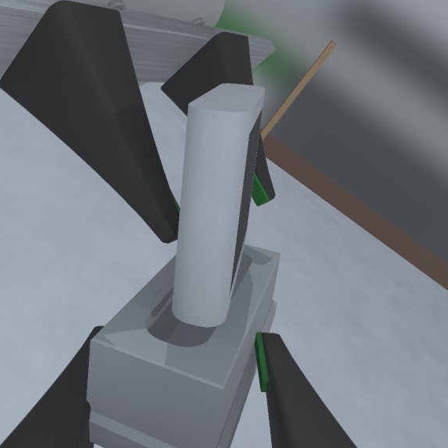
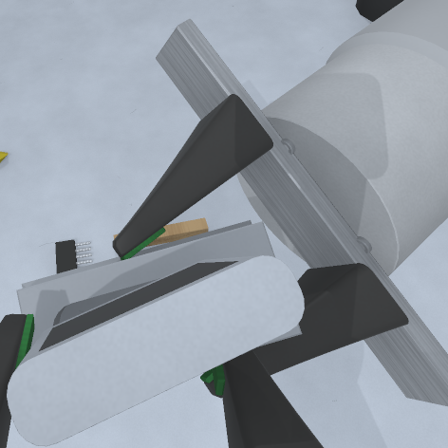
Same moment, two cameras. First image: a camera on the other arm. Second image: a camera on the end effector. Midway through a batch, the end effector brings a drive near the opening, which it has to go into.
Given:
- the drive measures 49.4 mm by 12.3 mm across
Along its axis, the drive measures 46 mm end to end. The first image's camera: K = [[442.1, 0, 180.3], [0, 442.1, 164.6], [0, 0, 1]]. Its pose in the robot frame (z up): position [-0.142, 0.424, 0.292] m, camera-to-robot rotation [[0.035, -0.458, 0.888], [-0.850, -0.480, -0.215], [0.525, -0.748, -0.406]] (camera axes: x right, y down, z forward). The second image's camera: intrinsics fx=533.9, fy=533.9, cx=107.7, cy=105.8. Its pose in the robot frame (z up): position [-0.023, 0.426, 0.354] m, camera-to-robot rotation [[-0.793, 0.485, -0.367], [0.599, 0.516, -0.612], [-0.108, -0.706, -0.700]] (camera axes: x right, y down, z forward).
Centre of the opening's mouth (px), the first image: [206, 286]
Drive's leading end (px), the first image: [214, 269]
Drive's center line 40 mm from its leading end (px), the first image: [230, 121]
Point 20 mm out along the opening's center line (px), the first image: [217, 212]
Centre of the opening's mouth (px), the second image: [156, 311]
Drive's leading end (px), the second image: [135, 319]
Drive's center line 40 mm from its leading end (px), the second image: [155, 340]
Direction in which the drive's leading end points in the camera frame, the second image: [-0.04, 0.29, 0.96]
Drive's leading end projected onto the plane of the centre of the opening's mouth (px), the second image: [135, 318]
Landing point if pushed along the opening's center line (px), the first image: [213, 276]

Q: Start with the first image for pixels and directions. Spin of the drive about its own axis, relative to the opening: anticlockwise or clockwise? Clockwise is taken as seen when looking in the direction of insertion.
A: Anticlockwise

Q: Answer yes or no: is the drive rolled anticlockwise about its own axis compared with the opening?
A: Yes

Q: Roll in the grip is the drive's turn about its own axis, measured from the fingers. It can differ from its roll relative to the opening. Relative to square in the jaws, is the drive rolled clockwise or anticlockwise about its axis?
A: Anticlockwise

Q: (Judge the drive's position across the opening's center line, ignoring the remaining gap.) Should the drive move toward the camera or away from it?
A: toward

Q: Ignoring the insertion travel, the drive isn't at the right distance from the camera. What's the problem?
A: It's too far from the camera.

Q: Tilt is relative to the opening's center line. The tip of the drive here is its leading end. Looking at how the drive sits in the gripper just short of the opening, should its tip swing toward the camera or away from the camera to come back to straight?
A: Its tip should swing 3° toward the camera.

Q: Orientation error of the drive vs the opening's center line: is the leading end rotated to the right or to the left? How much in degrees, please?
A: Right, 2°

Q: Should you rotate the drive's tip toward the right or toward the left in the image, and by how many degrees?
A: Toward the left, 2°

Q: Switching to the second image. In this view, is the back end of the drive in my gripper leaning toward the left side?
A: No

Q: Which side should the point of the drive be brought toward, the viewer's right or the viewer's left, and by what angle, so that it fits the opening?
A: The viewer's right, 3°
